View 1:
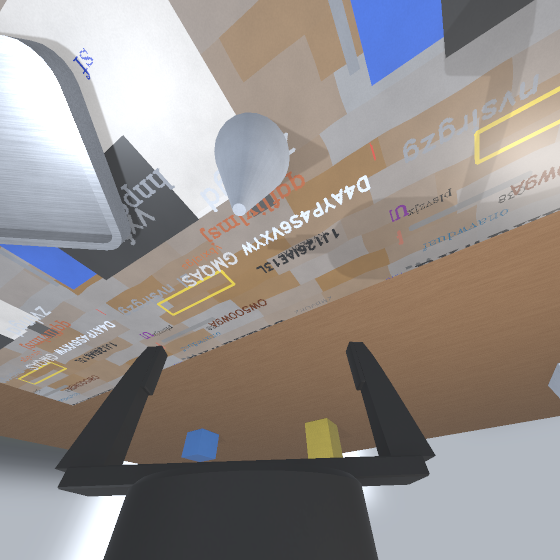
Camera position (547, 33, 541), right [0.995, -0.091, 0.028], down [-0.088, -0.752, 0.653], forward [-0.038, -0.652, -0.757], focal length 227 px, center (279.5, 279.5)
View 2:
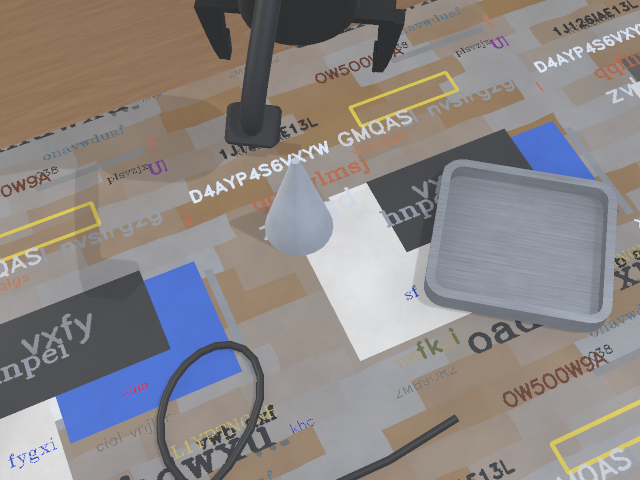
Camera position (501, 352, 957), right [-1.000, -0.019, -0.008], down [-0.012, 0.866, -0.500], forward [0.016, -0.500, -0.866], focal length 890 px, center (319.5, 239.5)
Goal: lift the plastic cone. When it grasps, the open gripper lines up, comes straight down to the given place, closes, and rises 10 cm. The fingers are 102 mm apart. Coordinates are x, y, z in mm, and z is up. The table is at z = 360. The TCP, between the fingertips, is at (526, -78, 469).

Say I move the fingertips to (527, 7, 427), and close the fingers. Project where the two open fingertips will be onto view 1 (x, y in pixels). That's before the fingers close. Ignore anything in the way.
(122, 165) and (344, 165)

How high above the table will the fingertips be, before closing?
67 mm

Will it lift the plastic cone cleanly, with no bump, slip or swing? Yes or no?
No
